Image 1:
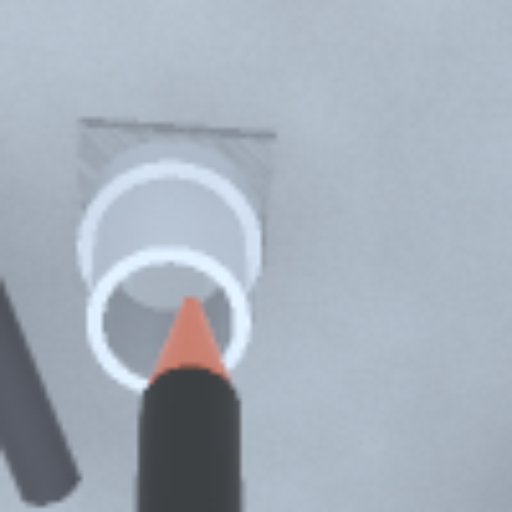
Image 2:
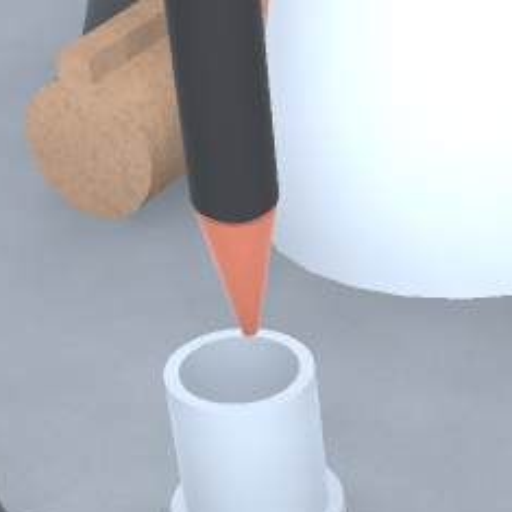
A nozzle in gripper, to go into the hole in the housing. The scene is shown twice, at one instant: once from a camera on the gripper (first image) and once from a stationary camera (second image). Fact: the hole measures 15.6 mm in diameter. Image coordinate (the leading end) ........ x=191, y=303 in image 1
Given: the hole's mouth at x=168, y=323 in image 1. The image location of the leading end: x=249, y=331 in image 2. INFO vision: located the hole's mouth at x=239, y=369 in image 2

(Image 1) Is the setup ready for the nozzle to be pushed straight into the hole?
Not yet. Tilt the nozzle's back end 7° closer to the camera, pivoting on its leading end. Shift the nozzle 2.6 mm left and 3.9 mm farther from the camera. Then push it straight in.
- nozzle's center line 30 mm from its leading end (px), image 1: x=189, y=457
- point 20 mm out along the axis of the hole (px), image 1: x=166, y=403
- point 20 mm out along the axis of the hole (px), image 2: x=220, y=231
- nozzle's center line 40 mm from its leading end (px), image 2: x=219, y=58
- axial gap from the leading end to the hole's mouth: 2.8 mm
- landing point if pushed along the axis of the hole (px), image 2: x=252, y=349
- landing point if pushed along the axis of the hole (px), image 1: x=191, y=293
